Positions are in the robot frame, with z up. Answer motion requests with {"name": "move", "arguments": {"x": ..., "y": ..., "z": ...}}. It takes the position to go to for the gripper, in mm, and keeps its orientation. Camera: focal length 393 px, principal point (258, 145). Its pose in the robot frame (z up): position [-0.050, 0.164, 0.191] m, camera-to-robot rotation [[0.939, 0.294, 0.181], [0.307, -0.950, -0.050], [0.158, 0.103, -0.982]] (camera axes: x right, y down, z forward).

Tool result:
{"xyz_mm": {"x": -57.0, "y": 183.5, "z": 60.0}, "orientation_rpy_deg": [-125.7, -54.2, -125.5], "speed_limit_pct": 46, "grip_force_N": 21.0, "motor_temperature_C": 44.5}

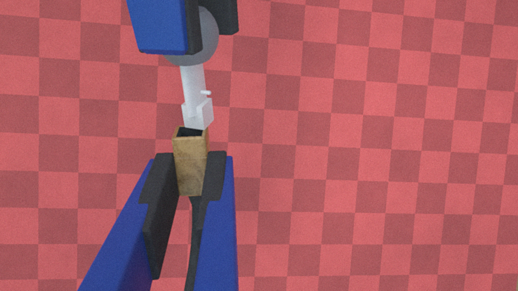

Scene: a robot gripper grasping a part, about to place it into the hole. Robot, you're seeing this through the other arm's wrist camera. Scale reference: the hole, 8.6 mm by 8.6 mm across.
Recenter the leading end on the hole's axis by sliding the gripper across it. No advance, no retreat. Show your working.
Now at {"x": -57.0, "y": 183.5, "z": 60.0}
Move by {"x": -2.6, "y": -2.9, "z": 4.4}
x: -57.0 - 2.6 = -59.6
y: 183.5 - 2.9 = 180.6
z: 60.0 + 4.4 = 64.4
Answer: {"name": "move", "arguments": {"x": -59.6, "y": 180.6, "z": 64.4}}
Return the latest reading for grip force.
21.0 N
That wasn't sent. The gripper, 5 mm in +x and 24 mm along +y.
{"name": "move", "arguments": {"x": -52.0, "y": 207.5, "z": 60.0}}
